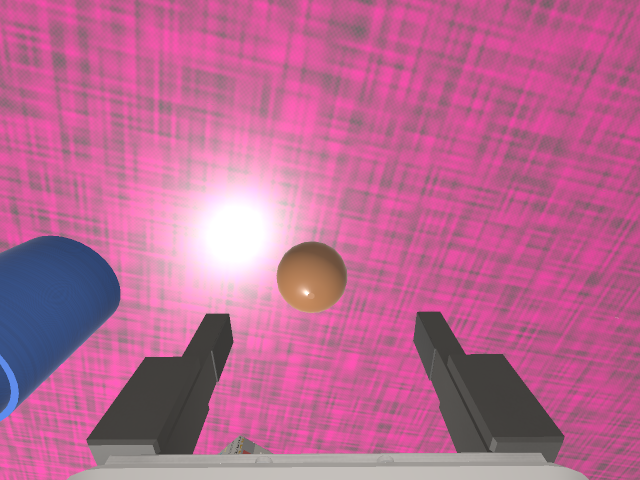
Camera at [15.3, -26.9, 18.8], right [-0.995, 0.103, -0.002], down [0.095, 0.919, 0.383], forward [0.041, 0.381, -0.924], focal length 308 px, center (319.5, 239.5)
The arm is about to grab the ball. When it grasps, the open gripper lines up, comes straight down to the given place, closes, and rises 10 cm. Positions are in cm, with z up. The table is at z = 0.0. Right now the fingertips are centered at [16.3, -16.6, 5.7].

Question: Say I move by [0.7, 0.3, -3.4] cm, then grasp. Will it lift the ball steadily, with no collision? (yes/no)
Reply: yes

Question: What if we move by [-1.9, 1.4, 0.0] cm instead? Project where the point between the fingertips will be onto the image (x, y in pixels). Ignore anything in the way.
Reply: [361, 345]

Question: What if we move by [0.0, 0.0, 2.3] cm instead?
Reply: [323, 360]

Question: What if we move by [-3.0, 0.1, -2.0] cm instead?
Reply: [373, 301]

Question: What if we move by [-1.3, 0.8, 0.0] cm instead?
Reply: [348, 337]
